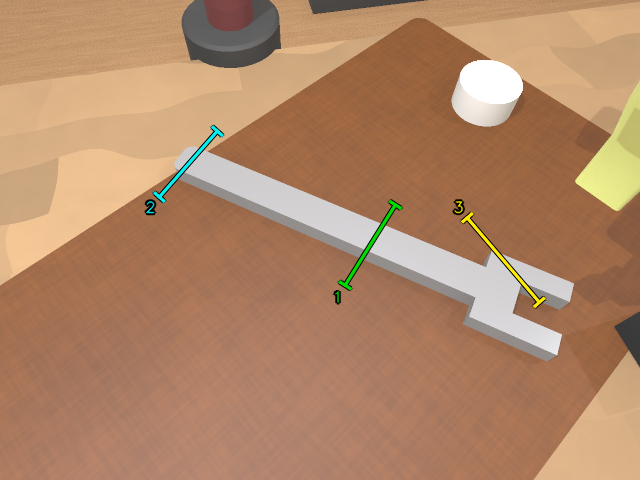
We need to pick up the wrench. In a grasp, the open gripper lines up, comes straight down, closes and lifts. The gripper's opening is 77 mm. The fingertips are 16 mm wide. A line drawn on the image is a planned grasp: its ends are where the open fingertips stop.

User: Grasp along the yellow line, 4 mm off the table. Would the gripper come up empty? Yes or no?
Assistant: Yes
